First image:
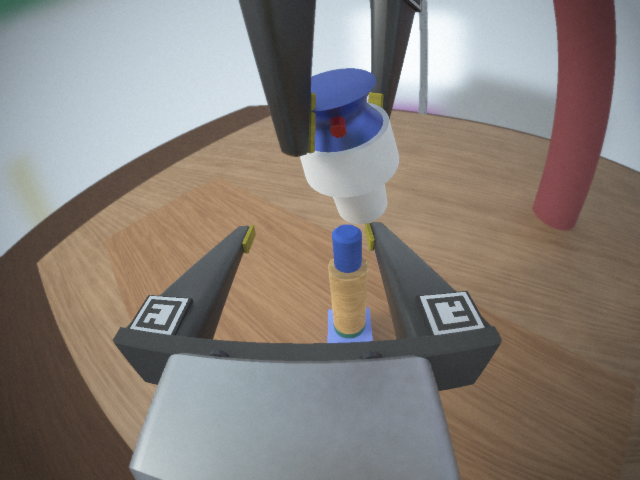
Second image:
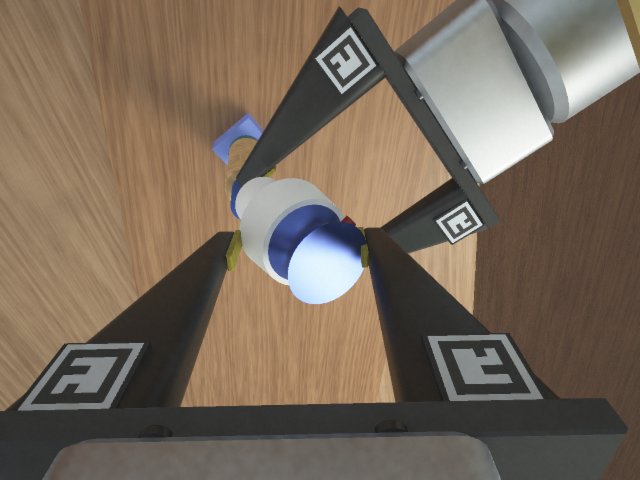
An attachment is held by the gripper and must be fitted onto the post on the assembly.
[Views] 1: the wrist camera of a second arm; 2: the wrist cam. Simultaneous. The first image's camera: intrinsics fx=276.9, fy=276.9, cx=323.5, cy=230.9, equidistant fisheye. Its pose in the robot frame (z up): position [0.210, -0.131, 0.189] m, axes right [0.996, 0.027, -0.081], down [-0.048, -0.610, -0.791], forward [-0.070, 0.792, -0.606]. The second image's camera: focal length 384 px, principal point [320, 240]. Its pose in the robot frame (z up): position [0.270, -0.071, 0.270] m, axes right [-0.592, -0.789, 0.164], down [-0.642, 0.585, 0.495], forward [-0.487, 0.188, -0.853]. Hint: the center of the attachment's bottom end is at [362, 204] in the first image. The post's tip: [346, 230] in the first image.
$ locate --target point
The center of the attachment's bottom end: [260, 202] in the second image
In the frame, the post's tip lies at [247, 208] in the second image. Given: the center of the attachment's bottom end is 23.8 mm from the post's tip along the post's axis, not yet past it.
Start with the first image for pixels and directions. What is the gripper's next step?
Tilt the attachment's back end 10° right and 18° away from the camera, pivoting on its leading end. Shift the attachment 7 mm left and 13 mm away from the camera. Then guide it straight on.
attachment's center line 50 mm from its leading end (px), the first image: [333, 98]
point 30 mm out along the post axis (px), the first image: [344, 177]
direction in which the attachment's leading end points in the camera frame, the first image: [0.27, 0.56, 0.79]
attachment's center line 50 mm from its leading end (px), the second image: [322, 258]
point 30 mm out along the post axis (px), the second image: [247, 239]
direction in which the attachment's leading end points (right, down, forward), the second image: [-0.49, -0.41, 0.77]
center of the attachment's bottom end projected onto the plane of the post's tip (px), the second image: [258, 180]
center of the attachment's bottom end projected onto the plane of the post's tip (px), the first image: [362, 247]
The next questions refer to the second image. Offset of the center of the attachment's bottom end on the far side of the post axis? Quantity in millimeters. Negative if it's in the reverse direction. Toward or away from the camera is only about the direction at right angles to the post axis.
-14
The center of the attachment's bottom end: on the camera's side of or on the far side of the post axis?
camera's side
